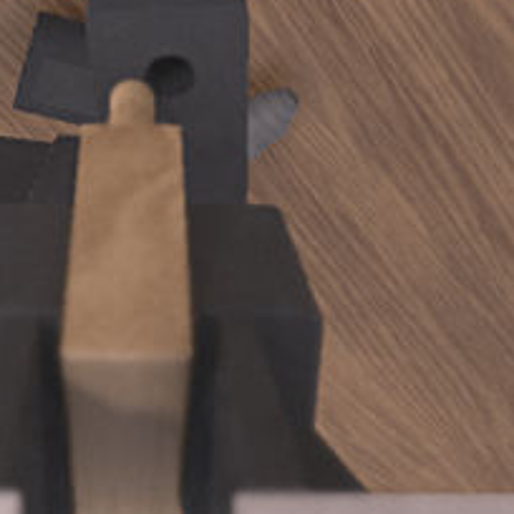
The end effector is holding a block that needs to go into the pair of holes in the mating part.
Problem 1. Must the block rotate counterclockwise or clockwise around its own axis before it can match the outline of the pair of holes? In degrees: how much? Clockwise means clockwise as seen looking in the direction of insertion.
counterclockwise, 5 deg

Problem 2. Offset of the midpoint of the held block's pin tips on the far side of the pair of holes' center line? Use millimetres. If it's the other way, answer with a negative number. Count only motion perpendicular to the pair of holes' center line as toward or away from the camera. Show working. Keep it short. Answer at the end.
Tip at (131, 170), pair of holes at (174, 154)
Gap along the axis ≈ 0.9 mm
Pushed straight in, it lands at (131, 165)
Its miss has a component of 11.4 px away from the camera
Scale that way ≈ 6.2 px/mm
Offset = 11.4 / 6.2 = 1.8 mm
Answer: +1.8
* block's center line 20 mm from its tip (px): (129, 292)
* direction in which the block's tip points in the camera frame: [0.01, -0.64, 0.77]
